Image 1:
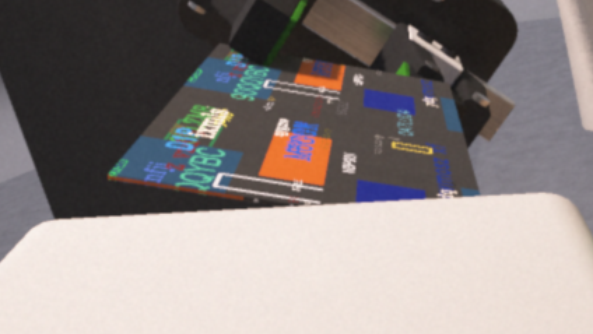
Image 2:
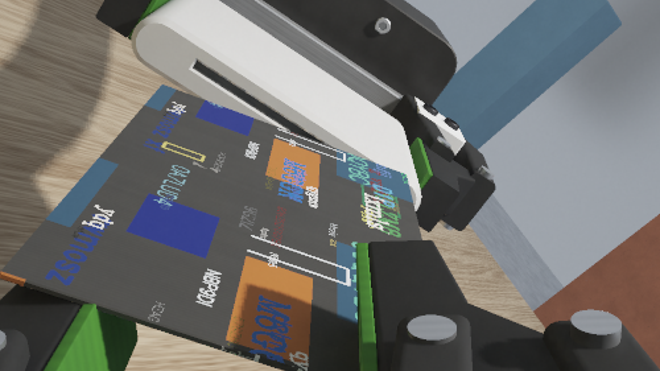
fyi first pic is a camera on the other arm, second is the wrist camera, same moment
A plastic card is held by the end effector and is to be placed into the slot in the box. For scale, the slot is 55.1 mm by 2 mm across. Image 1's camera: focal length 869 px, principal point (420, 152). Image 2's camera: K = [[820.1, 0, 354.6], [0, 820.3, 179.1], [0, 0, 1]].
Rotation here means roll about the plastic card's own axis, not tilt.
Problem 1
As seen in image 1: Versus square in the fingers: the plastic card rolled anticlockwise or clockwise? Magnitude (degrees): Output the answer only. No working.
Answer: 23° anticlockwise
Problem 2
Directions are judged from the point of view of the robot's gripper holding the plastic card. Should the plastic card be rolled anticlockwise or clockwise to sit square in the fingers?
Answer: Anticlockwise
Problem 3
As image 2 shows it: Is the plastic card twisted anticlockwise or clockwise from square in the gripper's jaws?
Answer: Clockwise
